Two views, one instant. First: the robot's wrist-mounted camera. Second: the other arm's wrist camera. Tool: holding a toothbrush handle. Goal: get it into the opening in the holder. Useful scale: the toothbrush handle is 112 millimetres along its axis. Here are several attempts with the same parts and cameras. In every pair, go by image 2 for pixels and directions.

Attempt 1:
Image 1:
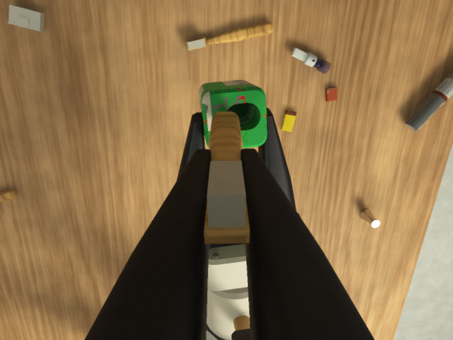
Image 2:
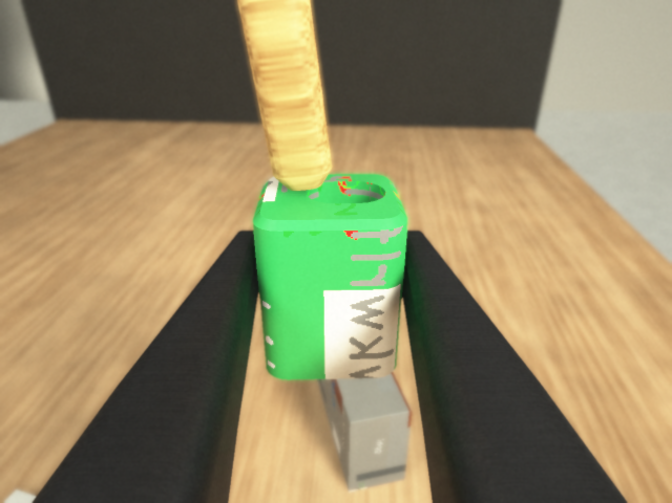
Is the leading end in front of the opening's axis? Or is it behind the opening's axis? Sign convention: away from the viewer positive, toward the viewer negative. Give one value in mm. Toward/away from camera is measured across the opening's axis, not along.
0.4
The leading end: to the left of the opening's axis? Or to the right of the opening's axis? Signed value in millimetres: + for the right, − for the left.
-10.3
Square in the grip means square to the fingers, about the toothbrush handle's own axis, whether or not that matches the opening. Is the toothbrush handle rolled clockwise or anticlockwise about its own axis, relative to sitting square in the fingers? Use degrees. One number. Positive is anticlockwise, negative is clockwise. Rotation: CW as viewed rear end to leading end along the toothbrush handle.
0
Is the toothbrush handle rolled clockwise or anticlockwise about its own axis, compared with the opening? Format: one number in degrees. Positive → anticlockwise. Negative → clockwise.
-4
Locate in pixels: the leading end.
(304, 185)
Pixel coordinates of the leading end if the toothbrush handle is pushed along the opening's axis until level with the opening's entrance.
(305, 191)
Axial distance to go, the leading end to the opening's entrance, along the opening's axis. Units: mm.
1.8 mm

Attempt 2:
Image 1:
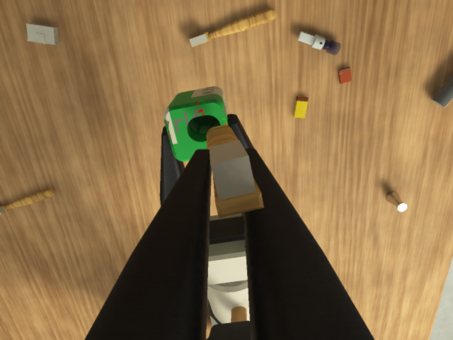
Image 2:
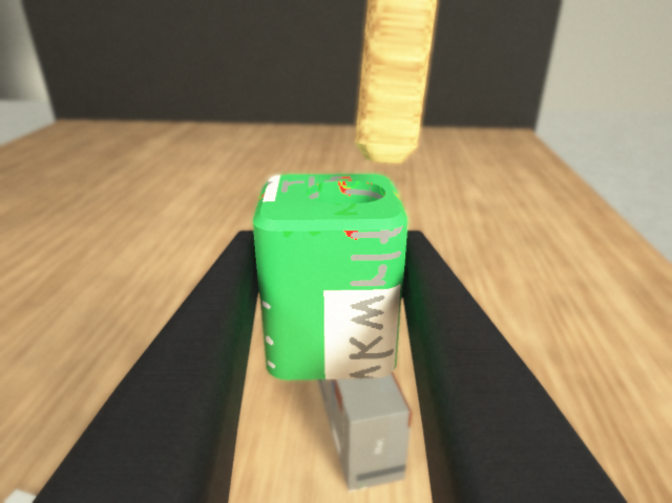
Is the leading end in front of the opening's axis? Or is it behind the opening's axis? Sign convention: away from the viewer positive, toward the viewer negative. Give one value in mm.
-1.3
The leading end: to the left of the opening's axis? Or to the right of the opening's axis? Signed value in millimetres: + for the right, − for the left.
9.2
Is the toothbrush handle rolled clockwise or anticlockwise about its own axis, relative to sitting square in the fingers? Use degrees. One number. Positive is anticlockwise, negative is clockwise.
12
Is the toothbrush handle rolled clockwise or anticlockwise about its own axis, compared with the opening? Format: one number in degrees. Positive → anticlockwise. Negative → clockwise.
2
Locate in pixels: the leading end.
(383, 160)
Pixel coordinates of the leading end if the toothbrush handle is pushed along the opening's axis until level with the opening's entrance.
(382, 194)
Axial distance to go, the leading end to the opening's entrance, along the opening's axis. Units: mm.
8.8 mm

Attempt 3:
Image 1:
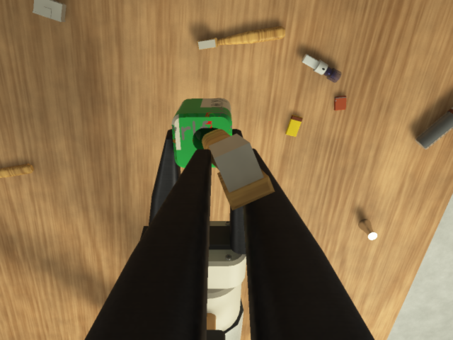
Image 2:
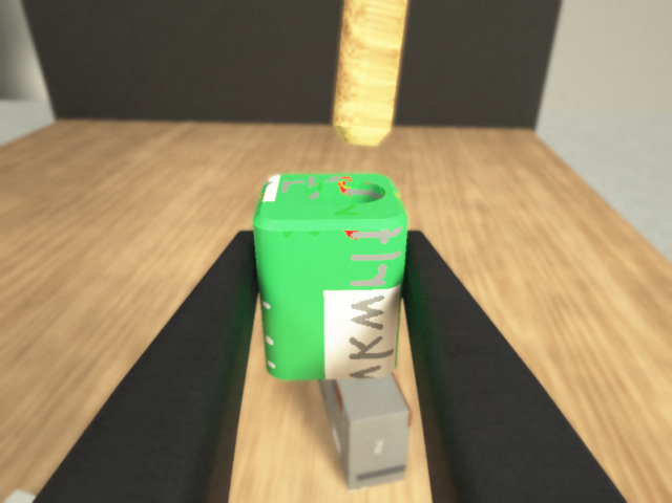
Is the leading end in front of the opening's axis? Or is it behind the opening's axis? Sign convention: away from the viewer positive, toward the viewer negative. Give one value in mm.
4.6
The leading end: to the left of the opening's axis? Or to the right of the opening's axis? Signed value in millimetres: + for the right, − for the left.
3.3
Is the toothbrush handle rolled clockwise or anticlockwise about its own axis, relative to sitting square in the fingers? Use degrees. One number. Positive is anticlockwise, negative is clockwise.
22
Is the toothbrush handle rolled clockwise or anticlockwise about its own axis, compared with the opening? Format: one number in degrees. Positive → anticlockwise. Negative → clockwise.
22
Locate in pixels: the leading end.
(359, 143)
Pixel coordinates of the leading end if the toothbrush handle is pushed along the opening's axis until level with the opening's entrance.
(358, 185)
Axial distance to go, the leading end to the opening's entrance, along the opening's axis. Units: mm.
11.1 mm
